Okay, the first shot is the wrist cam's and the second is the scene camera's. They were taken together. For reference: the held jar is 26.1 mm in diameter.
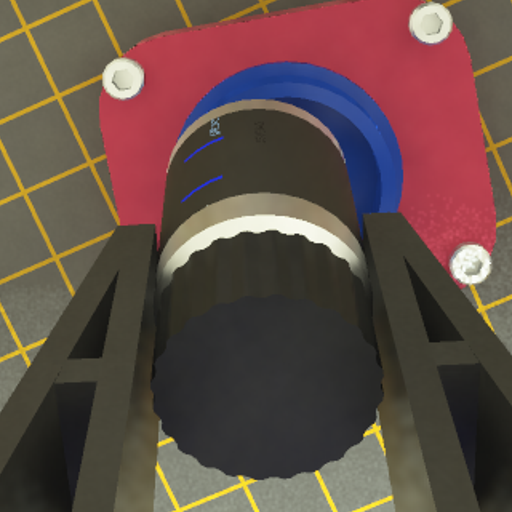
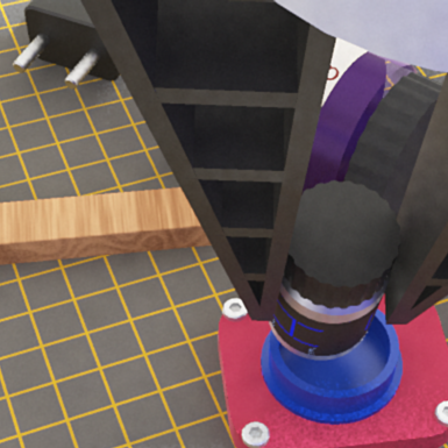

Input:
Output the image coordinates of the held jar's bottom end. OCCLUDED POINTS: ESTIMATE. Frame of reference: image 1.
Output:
(256, 173)

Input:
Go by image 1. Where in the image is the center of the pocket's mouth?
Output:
(287, 189)

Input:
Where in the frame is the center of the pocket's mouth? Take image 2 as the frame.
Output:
(334, 343)

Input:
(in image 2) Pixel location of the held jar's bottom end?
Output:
(318, 314)

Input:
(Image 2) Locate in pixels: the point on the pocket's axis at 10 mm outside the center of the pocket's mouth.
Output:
(337, 319)

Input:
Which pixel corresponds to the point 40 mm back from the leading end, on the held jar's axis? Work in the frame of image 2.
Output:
(338, 245)

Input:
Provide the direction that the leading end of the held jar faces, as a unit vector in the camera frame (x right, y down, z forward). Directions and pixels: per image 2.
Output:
[-0.06, 0.33, 0.94]

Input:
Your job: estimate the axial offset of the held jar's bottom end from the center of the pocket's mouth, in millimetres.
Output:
7 mm

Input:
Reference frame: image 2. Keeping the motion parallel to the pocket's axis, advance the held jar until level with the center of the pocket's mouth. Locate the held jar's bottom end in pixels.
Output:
(316, 329)

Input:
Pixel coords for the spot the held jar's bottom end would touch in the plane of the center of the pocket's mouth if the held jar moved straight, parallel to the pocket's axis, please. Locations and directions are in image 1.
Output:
(257, 163)

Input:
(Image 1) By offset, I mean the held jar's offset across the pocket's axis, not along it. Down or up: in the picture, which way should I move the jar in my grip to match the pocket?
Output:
down

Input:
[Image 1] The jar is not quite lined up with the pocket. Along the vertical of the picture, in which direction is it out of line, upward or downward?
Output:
Upward

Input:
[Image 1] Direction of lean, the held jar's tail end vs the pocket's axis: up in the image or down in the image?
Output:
down

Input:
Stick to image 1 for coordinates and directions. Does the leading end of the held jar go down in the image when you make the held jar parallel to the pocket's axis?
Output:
yes

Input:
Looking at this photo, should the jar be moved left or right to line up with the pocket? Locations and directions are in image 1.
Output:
It should be moved right.

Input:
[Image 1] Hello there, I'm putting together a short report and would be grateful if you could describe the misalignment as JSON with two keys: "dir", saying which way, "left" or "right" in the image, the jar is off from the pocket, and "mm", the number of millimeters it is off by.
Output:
{"dir": "left", "mm": 5}

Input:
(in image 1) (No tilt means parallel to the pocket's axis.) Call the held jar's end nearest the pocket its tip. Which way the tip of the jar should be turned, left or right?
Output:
It should be turned to the right.

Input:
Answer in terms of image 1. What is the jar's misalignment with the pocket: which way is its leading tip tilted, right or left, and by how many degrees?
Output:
Left, 2 degrees

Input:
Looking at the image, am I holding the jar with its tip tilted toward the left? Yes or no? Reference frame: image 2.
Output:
Yes
